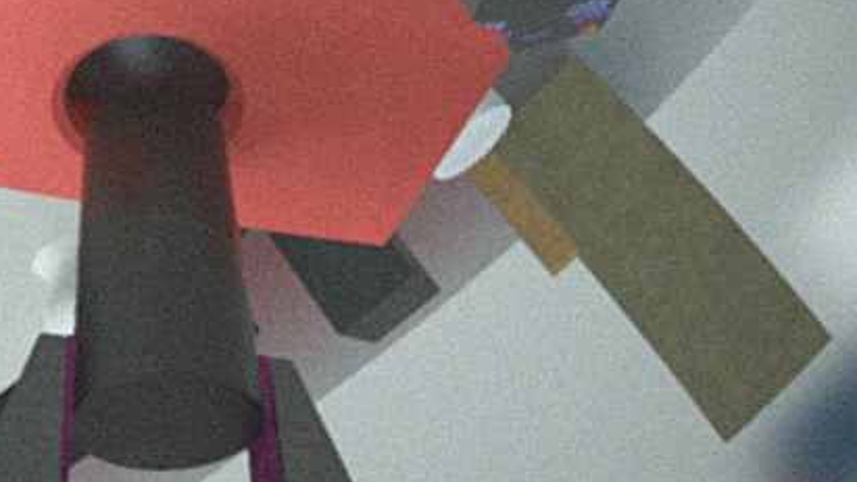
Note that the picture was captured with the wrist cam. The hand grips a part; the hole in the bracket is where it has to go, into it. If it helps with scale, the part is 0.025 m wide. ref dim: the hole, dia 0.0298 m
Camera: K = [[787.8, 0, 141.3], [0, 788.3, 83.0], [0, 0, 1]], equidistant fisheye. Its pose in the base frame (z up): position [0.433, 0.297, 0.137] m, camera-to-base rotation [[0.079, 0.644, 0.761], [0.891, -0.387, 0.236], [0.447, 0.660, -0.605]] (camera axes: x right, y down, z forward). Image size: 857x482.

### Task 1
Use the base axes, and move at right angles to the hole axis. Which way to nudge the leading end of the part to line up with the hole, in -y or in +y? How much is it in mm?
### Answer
0.2 mm -y
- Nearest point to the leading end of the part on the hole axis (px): [147, 119]

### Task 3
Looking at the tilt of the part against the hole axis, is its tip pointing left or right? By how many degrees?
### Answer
1 deg left

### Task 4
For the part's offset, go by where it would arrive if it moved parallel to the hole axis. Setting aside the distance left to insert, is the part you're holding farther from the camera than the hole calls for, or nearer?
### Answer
Farther

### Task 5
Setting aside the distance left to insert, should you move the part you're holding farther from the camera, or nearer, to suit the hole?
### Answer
Nearer
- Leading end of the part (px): [154, 144]
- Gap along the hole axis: 2.4 mm

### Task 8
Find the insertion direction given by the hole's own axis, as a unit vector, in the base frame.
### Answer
[0.16, 0.43, -0.89]

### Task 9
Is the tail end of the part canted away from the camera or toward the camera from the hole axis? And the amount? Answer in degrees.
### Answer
5 deg toward

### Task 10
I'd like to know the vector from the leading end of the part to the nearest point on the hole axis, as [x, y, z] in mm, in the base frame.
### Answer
[-6.2, -0.2, -1.2]
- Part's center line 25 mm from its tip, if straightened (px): [156, 257]
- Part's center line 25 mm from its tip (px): [159, 249]
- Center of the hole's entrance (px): [147, 109]
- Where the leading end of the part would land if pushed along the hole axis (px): [154, 135]
